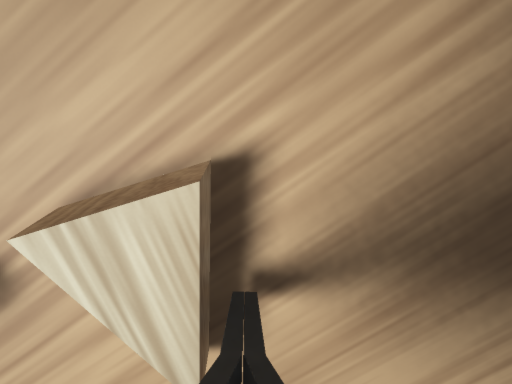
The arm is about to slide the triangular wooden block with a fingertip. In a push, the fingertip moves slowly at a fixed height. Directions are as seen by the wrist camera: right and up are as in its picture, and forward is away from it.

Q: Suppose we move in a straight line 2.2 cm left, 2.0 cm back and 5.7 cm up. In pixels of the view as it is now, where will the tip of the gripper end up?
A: (168, 141)

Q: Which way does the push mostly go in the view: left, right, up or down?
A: up

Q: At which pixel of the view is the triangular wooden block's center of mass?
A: (151, 265)

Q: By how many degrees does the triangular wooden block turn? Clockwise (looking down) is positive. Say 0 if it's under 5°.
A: -17

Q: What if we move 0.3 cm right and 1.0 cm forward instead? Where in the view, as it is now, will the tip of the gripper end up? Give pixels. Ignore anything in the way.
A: (252, 296)

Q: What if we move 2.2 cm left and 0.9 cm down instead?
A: (184, 329)

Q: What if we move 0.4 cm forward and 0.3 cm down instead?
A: (244, 308)

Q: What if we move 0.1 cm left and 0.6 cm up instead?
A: (240, 289)
